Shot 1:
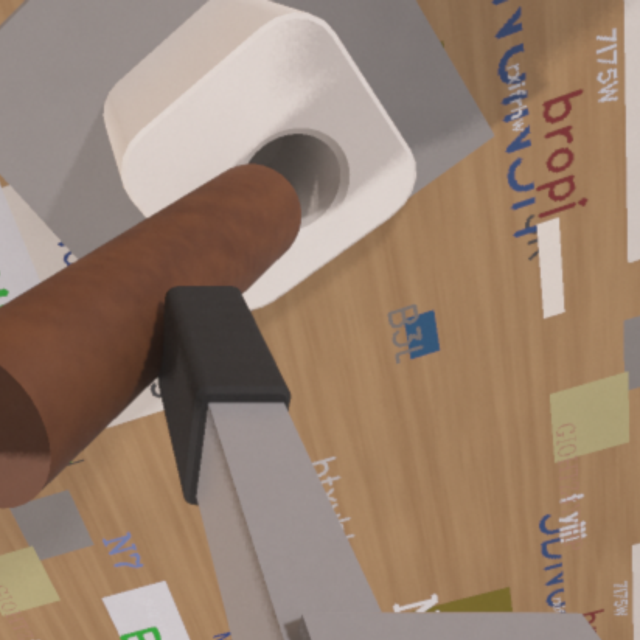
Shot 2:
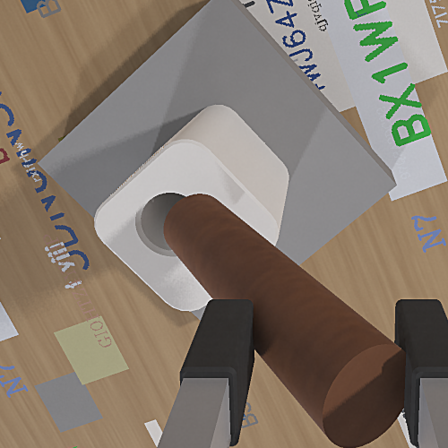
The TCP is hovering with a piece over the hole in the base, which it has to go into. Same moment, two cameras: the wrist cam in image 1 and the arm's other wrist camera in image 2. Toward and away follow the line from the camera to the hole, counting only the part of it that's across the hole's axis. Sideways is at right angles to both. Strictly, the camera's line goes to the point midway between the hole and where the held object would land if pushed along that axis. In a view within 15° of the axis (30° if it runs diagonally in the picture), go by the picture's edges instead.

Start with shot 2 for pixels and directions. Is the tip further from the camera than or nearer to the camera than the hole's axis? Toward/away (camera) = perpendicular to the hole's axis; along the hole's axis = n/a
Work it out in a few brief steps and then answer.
Shot 2: tip at (195, 224), hole at (170, 223)
Shot 1: tip at (249, 215), hole at (291, 186)
Let g be the gap along the axis, d the offset away from shot 2's camera, and s the offset to the right in shot 2
s ≈ 5.9 mm
In shot 2 it looks -3.0 mm out along the axis: 0.45 g + 0.89 d - 0.03 s = -3.0
In shot 1 it looks -7.9 mm across the axis (right is positive): 0.98 d - 0.18 s = -7.9
Solving: g = 7.5 mm, d = -7.0 mm
Final answer: nearer
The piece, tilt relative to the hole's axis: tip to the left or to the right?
left
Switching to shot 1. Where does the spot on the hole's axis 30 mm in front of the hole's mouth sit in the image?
(349, 246)
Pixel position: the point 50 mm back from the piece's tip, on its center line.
(111, 323)
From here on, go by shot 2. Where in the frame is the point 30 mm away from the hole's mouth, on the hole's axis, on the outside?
(137, 274)
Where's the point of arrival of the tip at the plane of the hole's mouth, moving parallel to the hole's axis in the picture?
(201, 214)
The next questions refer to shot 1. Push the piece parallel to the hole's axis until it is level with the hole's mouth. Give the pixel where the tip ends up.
(240, 202)
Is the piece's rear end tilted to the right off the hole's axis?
no
